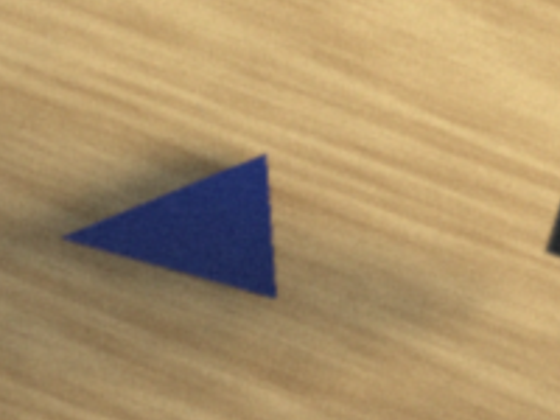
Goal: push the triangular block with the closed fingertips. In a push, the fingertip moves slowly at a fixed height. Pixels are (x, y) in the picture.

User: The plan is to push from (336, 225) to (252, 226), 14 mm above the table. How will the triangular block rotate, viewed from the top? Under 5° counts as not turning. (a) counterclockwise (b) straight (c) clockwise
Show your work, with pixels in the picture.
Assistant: In the picture, it goes mostly left.
The center of mass is at (201, 231).
The push's line passes through the center of mass.
Pushing left, through the center of mass, slides it with almost no turn.
Answer: b
